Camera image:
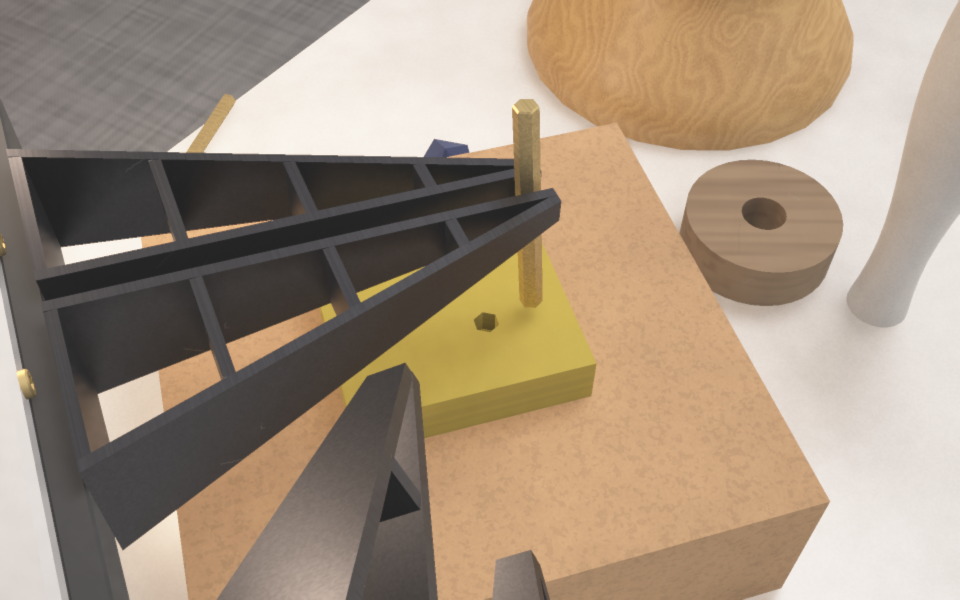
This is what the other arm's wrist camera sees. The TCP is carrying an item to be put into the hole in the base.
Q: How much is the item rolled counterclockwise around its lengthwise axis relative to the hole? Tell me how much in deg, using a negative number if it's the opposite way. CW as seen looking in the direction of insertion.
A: 7
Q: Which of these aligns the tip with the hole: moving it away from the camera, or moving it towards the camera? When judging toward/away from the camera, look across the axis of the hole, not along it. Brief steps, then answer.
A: Tip at (531, 301), hole at (486, 322)
Gap along the axis ≈ 3.8 mm
Pushed straight in, it lands at (530, 311)
Its miss has a component of 12.9 px away from the camera
Scale that way ≈ 3.41 px/mm
Offset = 12.9 / 3.41 = 3.8 mm
Final answer: towards
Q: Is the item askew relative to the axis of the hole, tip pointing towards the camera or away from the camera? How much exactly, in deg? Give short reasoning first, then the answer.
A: If it were straight, the item would be seen about 39° from end-on
It's seen about 43° from end-on
Its tail end leans 43 - 39 = 4° away from the camera, so its tip points towards the camera
Final answer: 4° towards
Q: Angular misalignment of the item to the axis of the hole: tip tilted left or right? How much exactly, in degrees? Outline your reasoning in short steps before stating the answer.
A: Tip at (531, 301)
50 mm back along its center line: (526, 127)
If it were straight, that would be at (542, 139)
The difference has a component of 16.6 px left
At about 5.17 px/mm, that's 16.6 / 5.17 = 3.2 mm
Its tail end leans asin(3.2 / 50) = 4° that way, so its tip points right
Final answer: 4° right
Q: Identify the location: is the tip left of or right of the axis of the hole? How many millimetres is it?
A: 10.1 mm right
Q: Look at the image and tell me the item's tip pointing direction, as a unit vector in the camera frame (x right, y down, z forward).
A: [0.06, 0.68, 0.73]
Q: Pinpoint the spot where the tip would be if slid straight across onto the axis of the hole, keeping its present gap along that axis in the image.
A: (486, 312)
